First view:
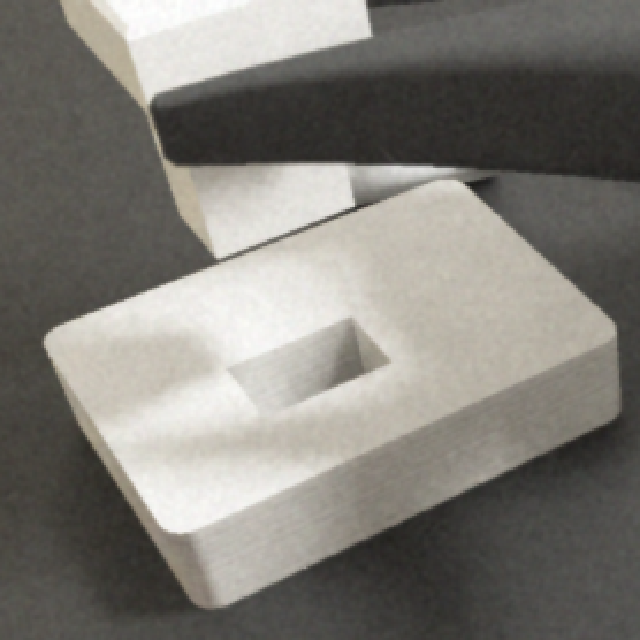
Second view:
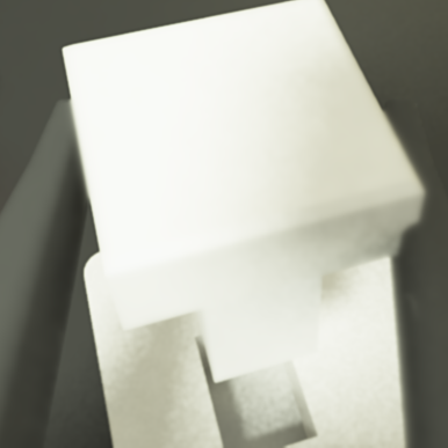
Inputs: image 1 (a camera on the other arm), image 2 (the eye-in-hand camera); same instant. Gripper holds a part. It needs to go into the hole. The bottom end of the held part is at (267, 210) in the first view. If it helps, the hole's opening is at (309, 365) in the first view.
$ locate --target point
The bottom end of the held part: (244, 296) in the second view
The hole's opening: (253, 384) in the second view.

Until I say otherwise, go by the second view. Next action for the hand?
It's lined up and straight, so push it straight in.
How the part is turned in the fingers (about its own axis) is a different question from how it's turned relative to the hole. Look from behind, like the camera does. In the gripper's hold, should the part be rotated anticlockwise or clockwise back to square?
It should be rotated clockwise by 18 degrees.
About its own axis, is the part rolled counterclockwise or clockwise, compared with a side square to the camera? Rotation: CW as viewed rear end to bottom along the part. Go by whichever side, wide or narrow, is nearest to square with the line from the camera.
counterclockwise
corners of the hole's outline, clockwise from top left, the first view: (225, 368), (351, 316), (393, 362), (264, 418)
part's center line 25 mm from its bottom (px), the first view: (218, 35)
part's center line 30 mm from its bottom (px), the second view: (232, 146)
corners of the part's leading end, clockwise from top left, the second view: (179, 245), (270, 222), (317, 352), (215, 382)
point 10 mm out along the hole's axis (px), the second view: (251, 356)
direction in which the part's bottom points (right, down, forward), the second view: [-0.01, 0.65, 0.76]
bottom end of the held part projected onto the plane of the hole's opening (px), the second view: (252, 384)
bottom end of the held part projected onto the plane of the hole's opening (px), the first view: (309, 366)
